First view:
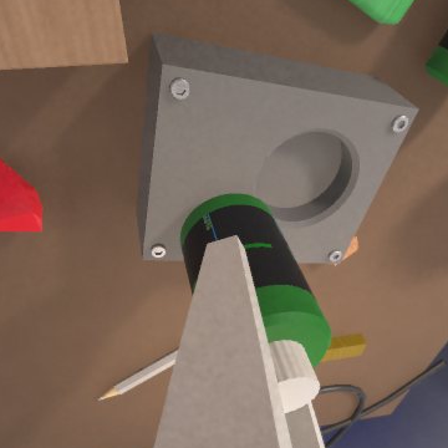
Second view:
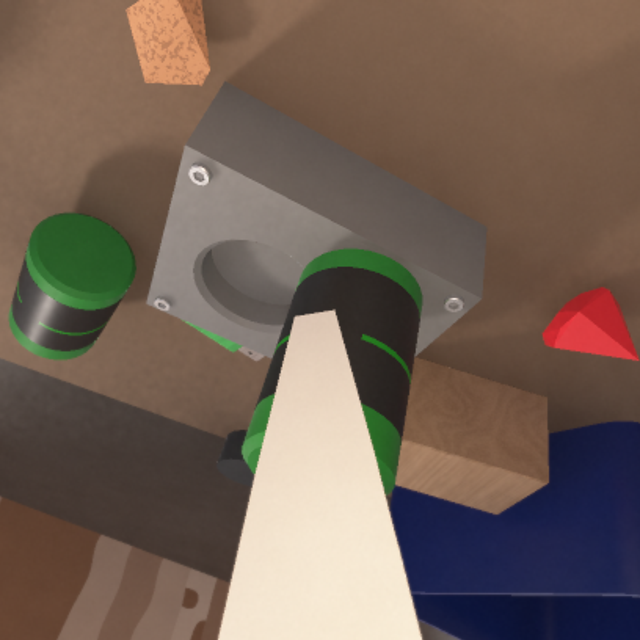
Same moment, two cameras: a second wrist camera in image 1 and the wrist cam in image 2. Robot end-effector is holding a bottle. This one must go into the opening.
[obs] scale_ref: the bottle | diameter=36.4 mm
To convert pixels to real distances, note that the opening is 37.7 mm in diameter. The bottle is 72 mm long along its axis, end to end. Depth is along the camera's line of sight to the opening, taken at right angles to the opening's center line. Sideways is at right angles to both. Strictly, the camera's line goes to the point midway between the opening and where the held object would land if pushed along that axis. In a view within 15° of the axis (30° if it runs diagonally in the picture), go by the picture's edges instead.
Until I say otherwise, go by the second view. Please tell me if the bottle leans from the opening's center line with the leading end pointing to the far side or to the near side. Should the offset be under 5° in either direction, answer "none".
none
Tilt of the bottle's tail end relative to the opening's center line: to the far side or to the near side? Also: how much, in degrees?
0°
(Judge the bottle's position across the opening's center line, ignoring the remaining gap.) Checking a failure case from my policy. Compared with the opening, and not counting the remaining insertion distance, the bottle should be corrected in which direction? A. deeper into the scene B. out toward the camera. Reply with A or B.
A
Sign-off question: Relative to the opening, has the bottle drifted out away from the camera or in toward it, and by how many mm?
In toward the camera, 16.8 mm
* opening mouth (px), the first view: (306, 183)
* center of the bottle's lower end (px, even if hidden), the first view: (226, 231)
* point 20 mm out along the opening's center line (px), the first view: (327, 214)
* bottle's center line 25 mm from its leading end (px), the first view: (243, 276)
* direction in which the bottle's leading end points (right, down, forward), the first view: [-0.25, -0.70, 0.67]
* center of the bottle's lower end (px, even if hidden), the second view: (360, 292)
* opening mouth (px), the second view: (256, 291)
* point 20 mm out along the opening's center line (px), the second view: (237, 339)
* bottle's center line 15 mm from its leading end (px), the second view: (351, 331)
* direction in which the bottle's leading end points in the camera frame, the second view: [0.22, -0.80, 0.55]
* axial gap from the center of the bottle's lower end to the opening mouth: 2.2 mm
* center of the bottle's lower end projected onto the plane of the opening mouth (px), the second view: (362, 287)
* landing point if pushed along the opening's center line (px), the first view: (225, 228)
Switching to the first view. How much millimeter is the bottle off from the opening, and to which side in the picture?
34.7 mm to the left
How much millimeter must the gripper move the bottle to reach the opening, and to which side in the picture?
34.7 mm to the right
